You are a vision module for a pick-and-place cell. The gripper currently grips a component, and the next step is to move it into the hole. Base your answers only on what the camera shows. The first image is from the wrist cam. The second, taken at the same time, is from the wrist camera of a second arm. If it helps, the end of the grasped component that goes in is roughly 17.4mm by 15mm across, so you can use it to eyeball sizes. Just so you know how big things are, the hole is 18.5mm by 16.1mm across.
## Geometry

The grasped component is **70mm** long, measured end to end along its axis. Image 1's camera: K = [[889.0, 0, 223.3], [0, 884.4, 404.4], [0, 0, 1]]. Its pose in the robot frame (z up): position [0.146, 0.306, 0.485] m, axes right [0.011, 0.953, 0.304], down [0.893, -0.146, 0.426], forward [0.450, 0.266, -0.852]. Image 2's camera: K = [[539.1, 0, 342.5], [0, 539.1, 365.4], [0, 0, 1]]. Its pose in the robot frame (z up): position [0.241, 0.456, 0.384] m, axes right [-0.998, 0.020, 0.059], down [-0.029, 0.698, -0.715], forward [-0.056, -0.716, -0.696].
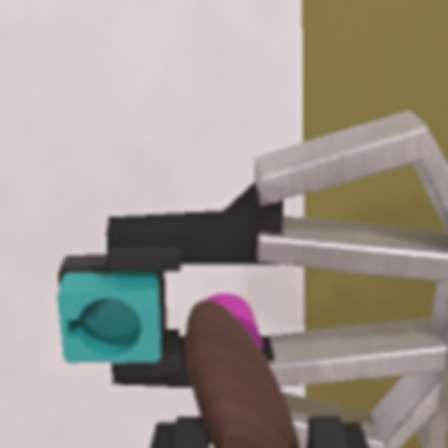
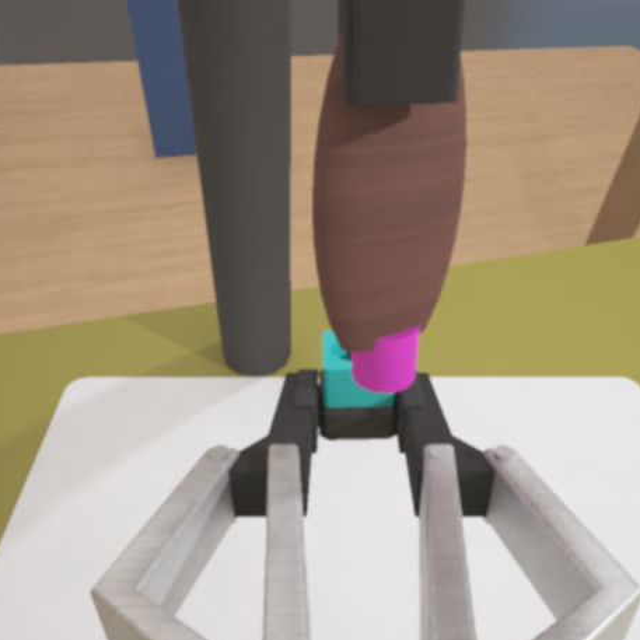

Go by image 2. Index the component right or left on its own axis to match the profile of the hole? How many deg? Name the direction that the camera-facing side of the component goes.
Left, 32°
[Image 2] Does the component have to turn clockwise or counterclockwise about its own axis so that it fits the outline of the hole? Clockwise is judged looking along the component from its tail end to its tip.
Clockwise
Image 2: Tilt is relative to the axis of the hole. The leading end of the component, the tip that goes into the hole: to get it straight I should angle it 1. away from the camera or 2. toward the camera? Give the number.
2
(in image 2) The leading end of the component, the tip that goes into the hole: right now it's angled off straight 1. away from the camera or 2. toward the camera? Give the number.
1
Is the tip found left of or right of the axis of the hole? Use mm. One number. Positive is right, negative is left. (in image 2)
6.9
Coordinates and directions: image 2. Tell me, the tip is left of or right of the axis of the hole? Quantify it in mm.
Right, 6.9 mm
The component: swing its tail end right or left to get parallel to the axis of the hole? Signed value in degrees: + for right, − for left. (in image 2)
-1
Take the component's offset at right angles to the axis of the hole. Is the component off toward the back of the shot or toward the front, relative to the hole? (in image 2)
Toward the front
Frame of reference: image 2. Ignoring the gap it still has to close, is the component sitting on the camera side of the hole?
Yes
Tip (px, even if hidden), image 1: (223, 320)
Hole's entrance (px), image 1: (109, 327)
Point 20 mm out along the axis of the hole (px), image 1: (102, 363)
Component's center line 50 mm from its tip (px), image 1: (249, 425)
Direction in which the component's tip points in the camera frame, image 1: [-0.10, -0.49, 0.87]
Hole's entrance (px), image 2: (357, 348)
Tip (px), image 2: (382, 375)
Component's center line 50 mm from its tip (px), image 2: (394, 153)
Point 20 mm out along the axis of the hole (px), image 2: (358, 282)
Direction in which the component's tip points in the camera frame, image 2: [0.00, 0.84, 0.54]
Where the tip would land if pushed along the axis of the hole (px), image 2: (381, 400)
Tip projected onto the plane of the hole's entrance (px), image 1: (222, 308)
